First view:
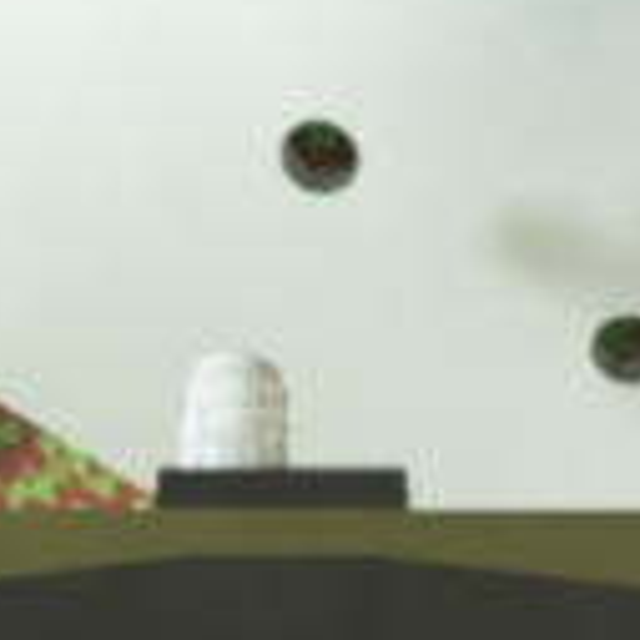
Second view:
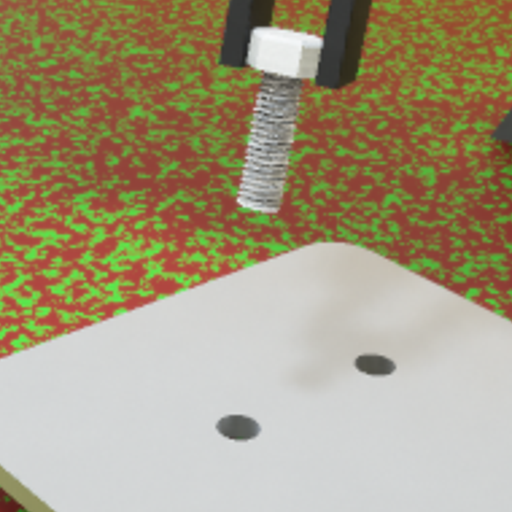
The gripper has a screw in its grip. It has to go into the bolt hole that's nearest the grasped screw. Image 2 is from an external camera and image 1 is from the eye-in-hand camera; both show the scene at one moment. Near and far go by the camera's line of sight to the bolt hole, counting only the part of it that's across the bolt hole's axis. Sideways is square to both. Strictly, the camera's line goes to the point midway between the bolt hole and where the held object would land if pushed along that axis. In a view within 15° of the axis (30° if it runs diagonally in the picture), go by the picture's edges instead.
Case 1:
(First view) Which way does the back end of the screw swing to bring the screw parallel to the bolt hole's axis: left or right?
Left

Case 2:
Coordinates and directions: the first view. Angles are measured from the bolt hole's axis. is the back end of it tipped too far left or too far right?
right

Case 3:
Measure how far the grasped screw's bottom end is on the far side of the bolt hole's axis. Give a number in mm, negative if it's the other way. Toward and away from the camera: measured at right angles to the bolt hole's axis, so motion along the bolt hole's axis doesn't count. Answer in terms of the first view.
-1.2
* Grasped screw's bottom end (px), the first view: (237, 389)
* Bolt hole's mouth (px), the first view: (319, 157)
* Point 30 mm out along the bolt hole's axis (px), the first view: (250, 295)
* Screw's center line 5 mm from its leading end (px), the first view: (236, 426)
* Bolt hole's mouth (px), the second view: (238, 427)
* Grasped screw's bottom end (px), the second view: (258, 205)
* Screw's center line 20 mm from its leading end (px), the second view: (279, 96)
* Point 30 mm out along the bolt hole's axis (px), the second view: (249, 287)
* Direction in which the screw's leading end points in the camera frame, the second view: [-0.16, 0.96, 0.22]
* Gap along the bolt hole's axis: 45.3 mm
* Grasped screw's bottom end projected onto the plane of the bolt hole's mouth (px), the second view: (242, 420)
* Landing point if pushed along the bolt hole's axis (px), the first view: (344, 158)

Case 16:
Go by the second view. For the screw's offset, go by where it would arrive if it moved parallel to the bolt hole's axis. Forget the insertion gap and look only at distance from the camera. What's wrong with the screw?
Too far from the camera.

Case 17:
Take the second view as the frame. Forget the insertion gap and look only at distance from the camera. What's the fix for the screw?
Move it toward the camera.
